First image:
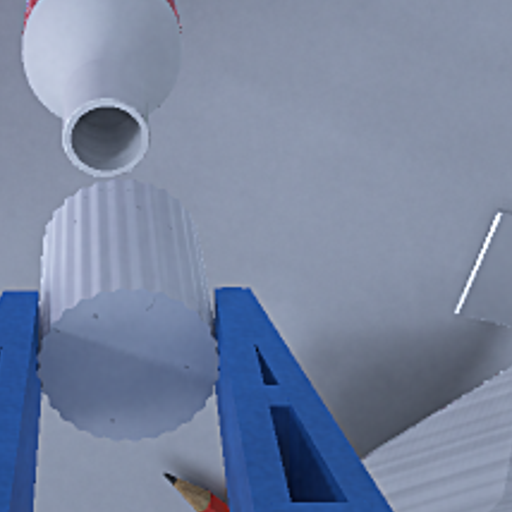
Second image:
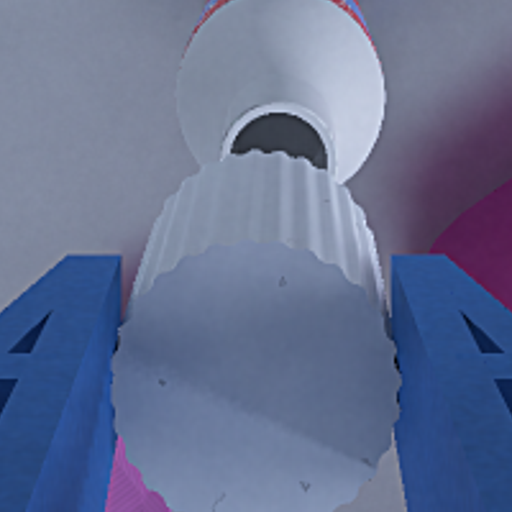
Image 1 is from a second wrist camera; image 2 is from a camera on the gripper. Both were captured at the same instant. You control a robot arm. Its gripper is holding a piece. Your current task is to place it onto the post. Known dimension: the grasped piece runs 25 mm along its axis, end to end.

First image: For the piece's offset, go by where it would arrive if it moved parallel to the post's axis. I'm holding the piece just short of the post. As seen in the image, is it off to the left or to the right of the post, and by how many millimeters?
To the right, 1.3 mm
